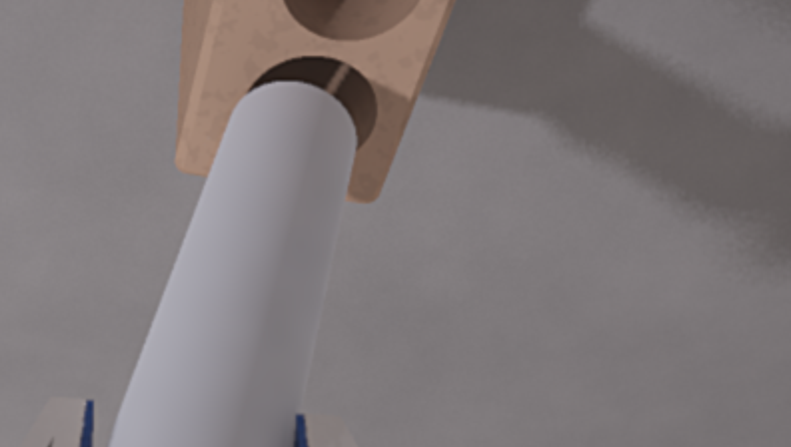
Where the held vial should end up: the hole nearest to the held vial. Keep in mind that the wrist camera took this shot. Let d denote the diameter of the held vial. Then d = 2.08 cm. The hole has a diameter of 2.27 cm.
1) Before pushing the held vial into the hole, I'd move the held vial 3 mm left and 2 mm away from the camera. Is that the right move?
No. That move goes the wrong way. Tilt the held vial's tail end 11 deg right and 4 deg away from the camera, pivoting on its leading end. Move the held vial 3 mm right and 2 mm away from the camera. Then push it straight in.

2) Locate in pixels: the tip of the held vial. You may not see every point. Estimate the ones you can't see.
(292, 135)

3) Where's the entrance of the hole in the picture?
(309, 114)

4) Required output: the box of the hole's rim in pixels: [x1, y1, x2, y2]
[241, 55, 377, 169]

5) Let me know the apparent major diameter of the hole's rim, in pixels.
137 px

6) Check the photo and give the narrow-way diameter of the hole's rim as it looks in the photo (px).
113 px

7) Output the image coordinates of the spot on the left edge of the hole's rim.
(241, 122)

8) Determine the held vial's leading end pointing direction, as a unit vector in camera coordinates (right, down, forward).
[0.26, -0.60, 0.75]

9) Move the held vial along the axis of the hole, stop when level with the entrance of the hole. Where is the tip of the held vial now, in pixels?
(289, 106)

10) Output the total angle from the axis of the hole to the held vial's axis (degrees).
12 deg
